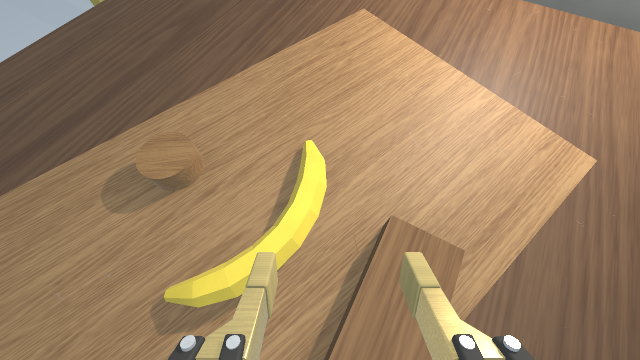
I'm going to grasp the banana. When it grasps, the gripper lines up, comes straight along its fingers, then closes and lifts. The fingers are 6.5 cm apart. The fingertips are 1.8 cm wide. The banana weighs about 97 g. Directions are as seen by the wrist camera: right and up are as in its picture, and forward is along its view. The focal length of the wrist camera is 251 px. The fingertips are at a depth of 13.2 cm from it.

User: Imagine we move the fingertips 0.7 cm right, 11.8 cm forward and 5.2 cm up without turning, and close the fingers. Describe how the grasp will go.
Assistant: A finger hits the banana on the way in.
